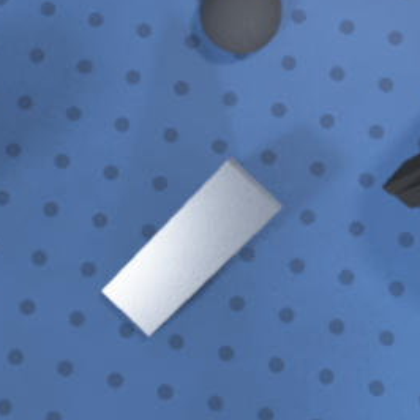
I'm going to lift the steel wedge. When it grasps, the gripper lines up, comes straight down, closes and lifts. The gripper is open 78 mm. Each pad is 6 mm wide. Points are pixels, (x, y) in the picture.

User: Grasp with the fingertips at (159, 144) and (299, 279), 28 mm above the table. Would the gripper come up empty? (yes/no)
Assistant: no
